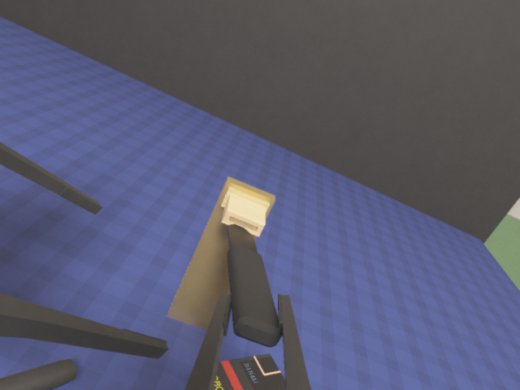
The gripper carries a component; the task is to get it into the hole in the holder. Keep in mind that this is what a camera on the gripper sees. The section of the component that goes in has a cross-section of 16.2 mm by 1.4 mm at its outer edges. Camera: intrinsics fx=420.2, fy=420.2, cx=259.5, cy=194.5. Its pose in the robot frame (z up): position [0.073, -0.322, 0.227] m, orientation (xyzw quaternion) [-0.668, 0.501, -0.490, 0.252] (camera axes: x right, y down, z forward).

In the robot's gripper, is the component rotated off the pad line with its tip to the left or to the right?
Left

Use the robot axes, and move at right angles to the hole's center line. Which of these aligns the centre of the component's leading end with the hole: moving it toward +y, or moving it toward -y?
-y

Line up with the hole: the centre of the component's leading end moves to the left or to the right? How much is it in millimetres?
2 mm right

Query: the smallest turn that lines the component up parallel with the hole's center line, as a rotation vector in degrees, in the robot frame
[0, -10, -4]

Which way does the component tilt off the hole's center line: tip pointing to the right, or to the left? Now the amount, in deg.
6.4 degrees left

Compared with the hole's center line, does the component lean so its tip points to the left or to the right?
Left

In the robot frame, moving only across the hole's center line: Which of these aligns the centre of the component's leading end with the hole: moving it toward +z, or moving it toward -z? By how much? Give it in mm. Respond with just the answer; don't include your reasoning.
2 mm +z

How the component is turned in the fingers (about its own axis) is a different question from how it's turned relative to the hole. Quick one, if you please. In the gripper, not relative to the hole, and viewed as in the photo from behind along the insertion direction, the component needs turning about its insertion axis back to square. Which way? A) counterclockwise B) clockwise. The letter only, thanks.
A

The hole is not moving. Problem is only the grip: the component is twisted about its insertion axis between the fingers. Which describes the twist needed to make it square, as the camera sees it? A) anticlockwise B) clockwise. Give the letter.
A

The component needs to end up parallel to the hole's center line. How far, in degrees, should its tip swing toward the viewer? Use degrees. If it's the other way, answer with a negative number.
8.5

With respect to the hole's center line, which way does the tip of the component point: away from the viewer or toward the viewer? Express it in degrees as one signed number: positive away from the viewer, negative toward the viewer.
8.5

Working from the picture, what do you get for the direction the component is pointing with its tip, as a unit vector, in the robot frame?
[0.98, 0.06, -0.17]

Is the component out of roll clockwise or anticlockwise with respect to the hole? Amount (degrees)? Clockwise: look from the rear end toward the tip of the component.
3.8 degrees clockwise
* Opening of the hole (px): (243, 223)
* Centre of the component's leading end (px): (239, 226)
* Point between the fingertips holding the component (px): (254, 299)
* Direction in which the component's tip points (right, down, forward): [-0.11, -0.30, 0.95]
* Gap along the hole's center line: 2 mm
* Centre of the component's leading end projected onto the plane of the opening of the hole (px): (239, 224)
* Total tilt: 10.6 degrees
